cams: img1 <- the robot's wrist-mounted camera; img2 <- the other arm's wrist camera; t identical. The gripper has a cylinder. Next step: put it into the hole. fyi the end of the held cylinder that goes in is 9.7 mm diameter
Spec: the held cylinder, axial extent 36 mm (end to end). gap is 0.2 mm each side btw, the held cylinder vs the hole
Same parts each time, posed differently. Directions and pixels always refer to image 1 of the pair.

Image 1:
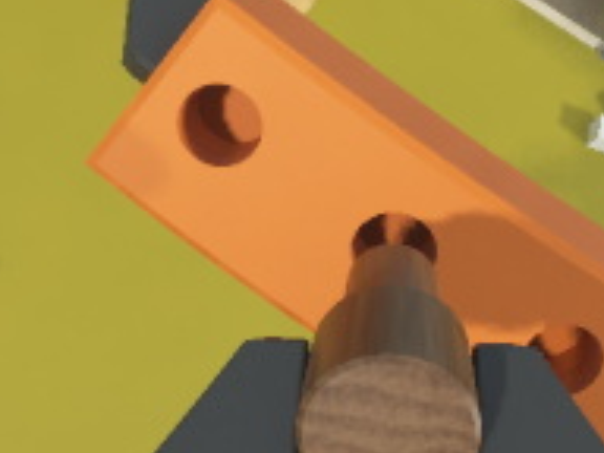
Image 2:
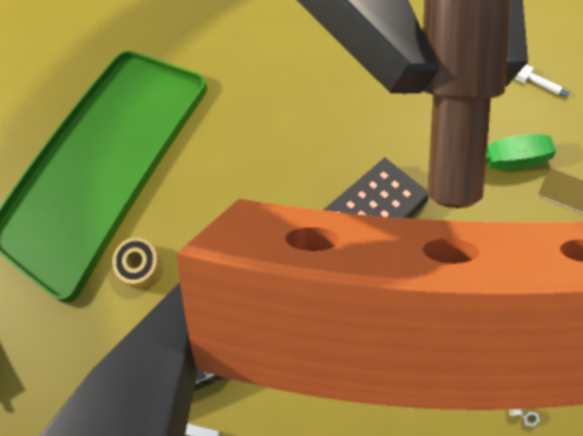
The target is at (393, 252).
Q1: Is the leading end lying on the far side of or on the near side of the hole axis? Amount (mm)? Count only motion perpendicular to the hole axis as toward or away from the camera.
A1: 0.0 mm
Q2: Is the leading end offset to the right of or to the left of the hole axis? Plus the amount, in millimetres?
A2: 0.0 mm

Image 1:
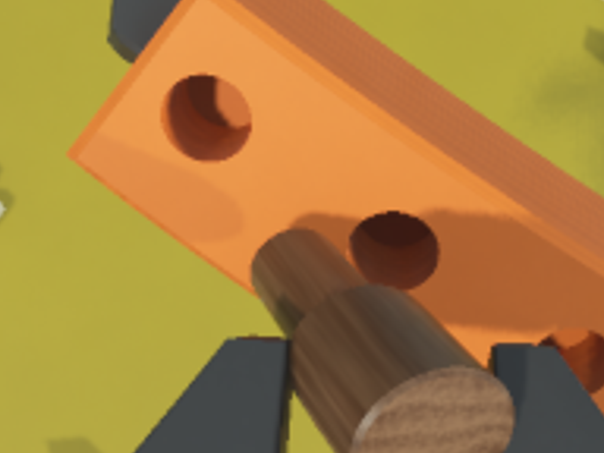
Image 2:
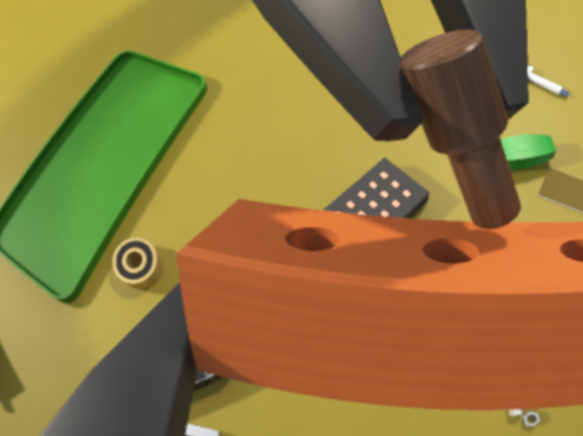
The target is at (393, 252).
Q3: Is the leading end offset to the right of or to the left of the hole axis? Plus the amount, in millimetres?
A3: Left, 10.4 mm
